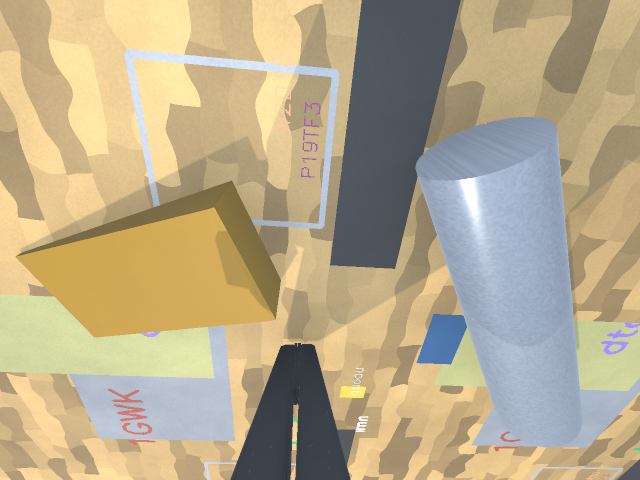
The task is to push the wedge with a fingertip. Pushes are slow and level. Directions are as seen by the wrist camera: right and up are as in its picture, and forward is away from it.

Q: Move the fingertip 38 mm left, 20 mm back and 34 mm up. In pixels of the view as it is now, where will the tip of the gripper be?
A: [201, 285]

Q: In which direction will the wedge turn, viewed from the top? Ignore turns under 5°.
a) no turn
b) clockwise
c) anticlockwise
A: a
